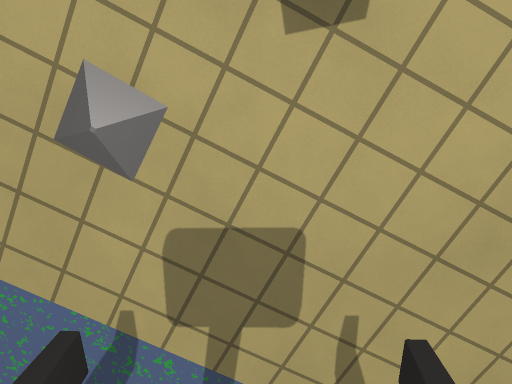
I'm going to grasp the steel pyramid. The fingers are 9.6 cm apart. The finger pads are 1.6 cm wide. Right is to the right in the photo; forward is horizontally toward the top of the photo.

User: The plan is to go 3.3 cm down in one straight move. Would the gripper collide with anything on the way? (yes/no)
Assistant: no
